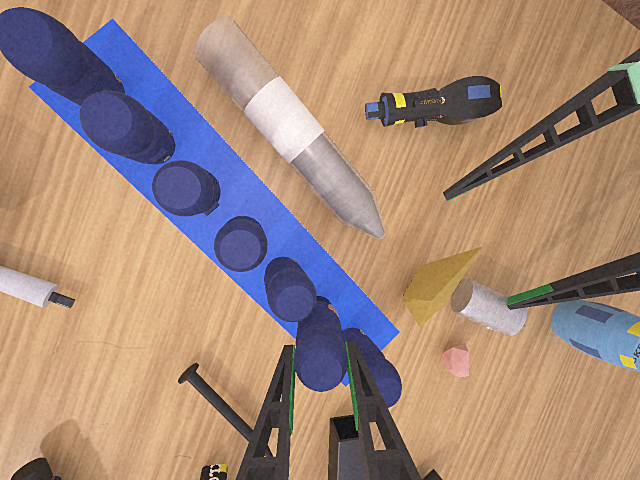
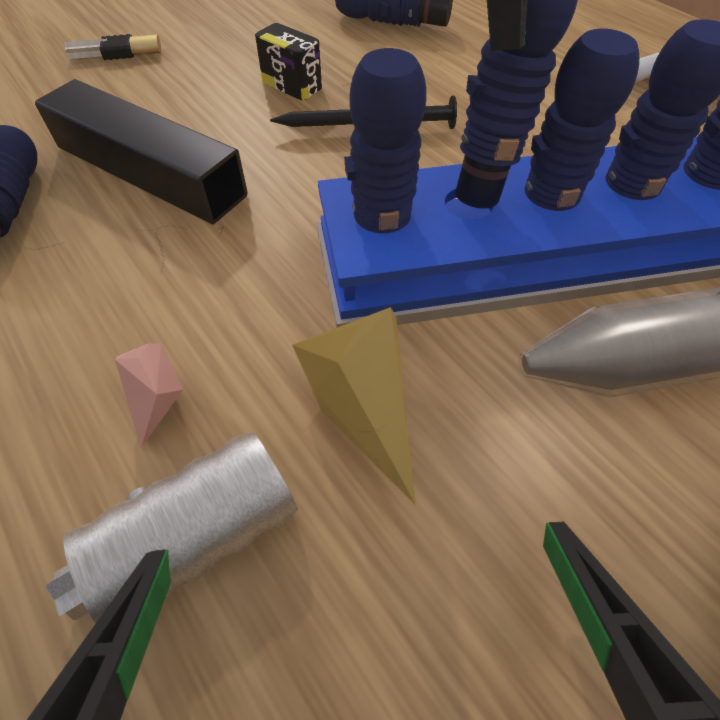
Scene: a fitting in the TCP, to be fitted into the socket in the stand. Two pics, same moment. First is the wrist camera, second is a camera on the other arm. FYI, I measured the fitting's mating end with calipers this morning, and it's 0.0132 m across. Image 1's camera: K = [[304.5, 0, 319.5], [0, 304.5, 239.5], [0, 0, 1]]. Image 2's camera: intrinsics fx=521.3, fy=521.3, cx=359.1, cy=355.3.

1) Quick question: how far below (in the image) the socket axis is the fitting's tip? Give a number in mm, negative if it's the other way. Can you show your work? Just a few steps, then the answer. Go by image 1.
Tip at (318, 308), socket at (318, 309)
Gap along the axis ≈ 2.5 mm
Pushed straight in, it lands at (317, 306)
Its miss has a component of 3.4 px toward the top of the picture
Scale that way ≈ 1.88 px/mm
Offset = 3.4 / 1.88 = 1.8 mm
Final answer: -1.8
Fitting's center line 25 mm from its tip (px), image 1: (319, 329)
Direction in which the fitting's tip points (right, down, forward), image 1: [-0.02, -0.13, 0.99]
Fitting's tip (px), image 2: (476, 197)
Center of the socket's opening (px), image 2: (469, 202)
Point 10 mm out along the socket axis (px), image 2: (475, 174)
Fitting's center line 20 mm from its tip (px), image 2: (496, 130)
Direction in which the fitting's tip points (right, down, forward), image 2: [-0.11, 0.69, 0.72]
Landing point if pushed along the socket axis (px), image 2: (475, 204)

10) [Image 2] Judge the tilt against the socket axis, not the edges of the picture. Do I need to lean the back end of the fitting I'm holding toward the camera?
Yes.

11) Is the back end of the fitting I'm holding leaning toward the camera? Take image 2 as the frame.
No.

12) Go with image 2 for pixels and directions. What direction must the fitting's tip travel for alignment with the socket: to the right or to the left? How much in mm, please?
Left, 1.9 mm

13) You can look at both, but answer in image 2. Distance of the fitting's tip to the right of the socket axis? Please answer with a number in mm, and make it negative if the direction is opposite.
1.9
